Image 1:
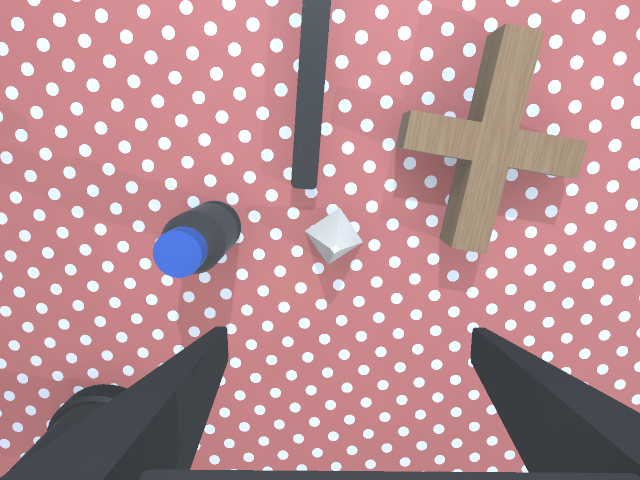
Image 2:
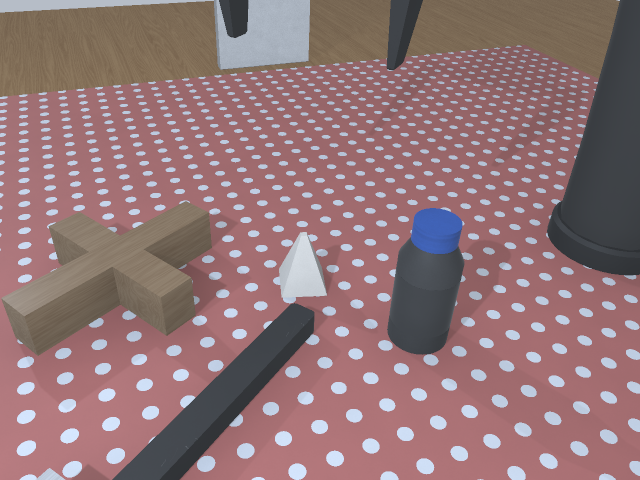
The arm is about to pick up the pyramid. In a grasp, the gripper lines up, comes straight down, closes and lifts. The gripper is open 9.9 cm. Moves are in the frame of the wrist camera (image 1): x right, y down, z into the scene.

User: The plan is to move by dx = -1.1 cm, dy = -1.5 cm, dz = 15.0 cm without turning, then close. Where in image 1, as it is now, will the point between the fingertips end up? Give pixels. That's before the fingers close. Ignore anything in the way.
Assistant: (320, 276)

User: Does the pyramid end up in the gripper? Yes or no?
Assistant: No

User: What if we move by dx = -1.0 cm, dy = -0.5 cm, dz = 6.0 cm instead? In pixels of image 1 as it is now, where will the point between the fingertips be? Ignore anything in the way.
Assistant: (323, 307)

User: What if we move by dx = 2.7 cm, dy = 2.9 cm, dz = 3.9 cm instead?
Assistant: (398, 381)
